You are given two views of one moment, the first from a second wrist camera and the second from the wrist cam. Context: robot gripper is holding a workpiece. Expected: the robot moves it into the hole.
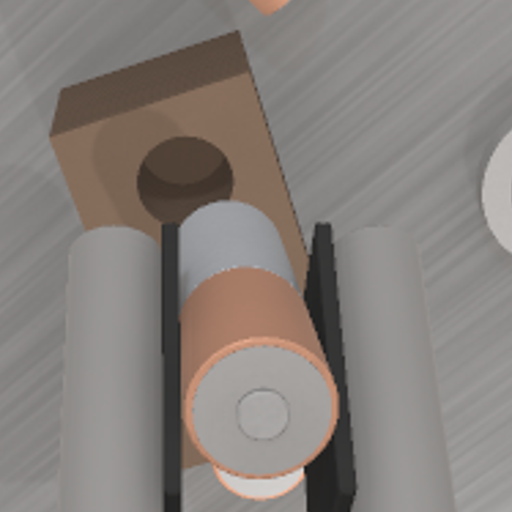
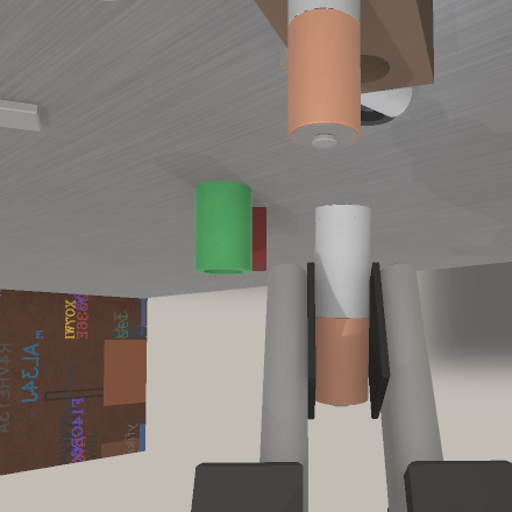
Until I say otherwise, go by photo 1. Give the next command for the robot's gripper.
Tilt the workpiece's back end 6° to the far side, pivoting on its leading end. Shift the workpiece 5 mm left and 2 mm to the far side. Then push it straight in.
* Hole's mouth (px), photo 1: (185, 182)
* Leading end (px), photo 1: (226, 254)
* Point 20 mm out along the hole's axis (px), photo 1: (188, 230)
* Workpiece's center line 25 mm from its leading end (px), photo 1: (241, 320)
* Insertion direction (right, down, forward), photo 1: [-0.02, -0.44, 0.90]
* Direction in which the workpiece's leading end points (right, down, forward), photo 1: [-0.03, -0.35, 0.94]
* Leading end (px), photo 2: (343, 207)
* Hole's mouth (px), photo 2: (360, 69)
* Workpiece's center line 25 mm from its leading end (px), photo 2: (341, 304)
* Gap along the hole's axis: 35 mm
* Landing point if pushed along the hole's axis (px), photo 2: (342, 74)
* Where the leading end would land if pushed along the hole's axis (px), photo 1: (215, 166)
